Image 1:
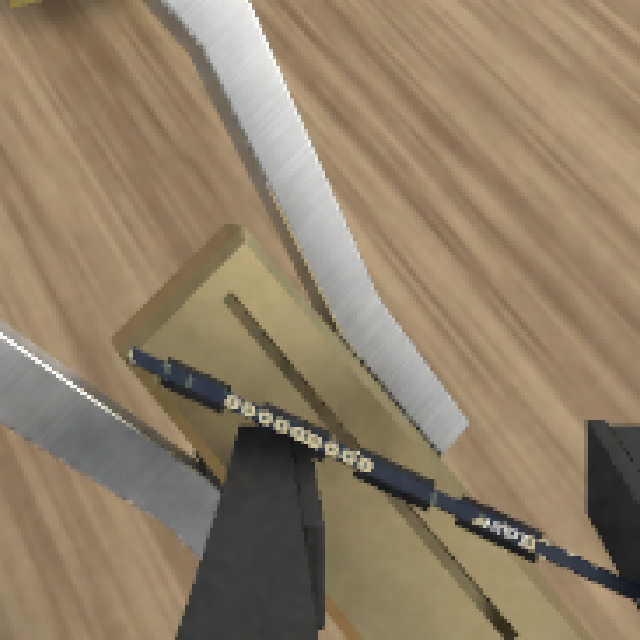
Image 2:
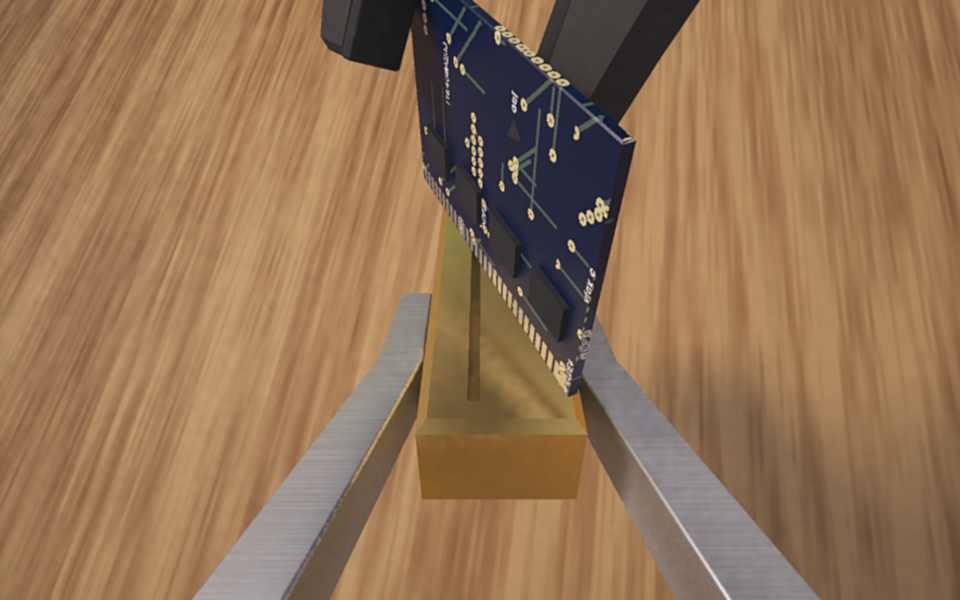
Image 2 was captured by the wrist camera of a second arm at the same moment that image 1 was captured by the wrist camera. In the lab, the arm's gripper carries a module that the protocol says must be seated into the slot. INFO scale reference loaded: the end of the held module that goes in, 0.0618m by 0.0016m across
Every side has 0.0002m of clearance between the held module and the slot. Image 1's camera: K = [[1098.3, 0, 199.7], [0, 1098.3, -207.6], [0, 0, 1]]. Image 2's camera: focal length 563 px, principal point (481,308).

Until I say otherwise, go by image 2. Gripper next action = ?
Swing the module's tail end 12° away from the camera, pivoting on its leading end. Turn it 25° clockwise, as seen from its tail end. Move the module 2.3 mm left and 5.9 mm away from the camera. Then push it straight in.
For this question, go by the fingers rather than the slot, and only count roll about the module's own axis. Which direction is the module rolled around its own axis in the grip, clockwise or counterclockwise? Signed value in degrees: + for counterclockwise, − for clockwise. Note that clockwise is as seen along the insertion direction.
-23
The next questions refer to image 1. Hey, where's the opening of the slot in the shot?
(365,462)
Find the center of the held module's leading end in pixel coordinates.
(344,455)
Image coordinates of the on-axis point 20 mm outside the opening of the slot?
(408,497)
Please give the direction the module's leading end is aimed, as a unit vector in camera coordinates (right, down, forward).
[0.00, 0.48, 0.88]
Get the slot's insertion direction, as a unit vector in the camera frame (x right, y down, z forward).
[-0.14, 0.34, 0.93]
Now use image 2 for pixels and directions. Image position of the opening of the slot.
(475,289)
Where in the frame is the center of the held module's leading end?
(487,267)
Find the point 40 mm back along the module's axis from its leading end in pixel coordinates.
(490,49)
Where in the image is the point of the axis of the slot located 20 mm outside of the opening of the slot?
(474,199)
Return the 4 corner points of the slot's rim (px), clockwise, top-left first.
(472,219), (480,219), (480,398), (467,398)
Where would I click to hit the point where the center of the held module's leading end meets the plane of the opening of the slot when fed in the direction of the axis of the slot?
(486,307)
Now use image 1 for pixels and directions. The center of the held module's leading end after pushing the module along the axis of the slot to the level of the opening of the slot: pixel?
(328,442)
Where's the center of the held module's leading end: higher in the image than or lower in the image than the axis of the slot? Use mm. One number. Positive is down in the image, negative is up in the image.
-2.8
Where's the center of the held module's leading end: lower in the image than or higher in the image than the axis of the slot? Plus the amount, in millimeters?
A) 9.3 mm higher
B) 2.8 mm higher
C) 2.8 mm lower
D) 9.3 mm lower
B
